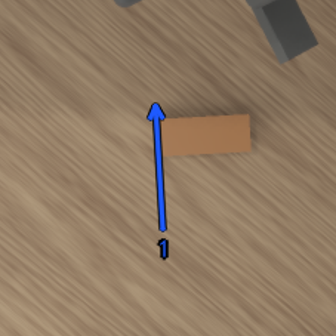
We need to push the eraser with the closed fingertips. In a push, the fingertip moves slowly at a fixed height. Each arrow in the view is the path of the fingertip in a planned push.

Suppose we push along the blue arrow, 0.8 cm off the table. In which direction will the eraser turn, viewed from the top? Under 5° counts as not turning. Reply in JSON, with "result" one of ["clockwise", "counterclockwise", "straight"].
{"result": "clockwise"}
